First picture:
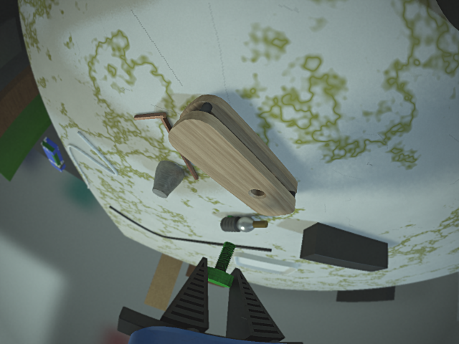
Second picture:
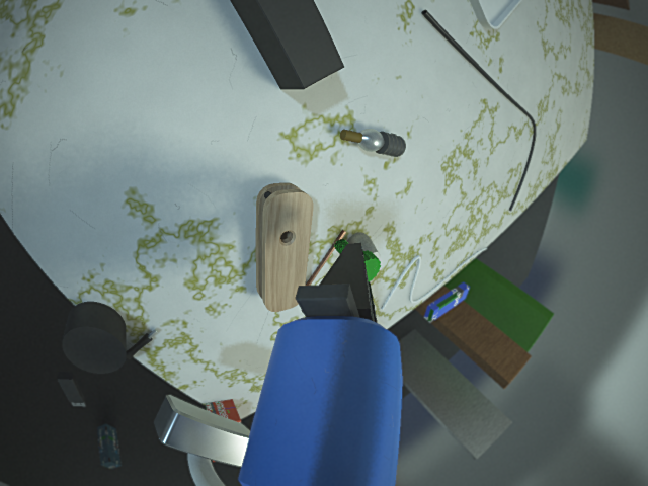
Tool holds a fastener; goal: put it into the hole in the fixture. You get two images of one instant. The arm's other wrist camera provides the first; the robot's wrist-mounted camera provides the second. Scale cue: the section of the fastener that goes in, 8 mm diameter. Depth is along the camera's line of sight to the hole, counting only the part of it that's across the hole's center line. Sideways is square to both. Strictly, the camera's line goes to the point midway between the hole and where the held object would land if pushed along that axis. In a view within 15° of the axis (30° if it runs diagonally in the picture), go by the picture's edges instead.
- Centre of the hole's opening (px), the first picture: (257, 194)
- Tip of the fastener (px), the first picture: (230, 244)
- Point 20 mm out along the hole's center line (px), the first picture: (249, 224)
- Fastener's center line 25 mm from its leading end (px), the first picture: (216, 280)
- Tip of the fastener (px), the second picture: (339, 244)
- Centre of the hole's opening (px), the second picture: (287, 238)
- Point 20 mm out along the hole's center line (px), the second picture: (301, 253)
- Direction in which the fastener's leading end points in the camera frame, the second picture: [-0.48, -0.57, 0.67]
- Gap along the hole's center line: 29.3 mm
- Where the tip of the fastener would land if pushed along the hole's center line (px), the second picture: (315, 222)
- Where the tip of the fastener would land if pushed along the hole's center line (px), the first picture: (241, 204)

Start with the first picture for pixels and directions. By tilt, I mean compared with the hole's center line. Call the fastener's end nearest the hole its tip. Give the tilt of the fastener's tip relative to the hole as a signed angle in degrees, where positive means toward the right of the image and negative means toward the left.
+4°

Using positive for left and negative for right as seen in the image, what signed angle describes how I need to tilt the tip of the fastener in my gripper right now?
4°

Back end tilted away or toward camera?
toward

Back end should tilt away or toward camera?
away

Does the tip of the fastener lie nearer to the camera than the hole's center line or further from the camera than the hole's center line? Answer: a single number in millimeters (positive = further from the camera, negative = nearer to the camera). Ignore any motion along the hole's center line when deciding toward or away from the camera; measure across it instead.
19.5

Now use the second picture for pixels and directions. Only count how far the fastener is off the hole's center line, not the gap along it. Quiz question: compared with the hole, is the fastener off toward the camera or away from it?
Away from it

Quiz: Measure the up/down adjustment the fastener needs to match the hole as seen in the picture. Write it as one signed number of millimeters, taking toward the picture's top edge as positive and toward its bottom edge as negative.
-19.7 mm
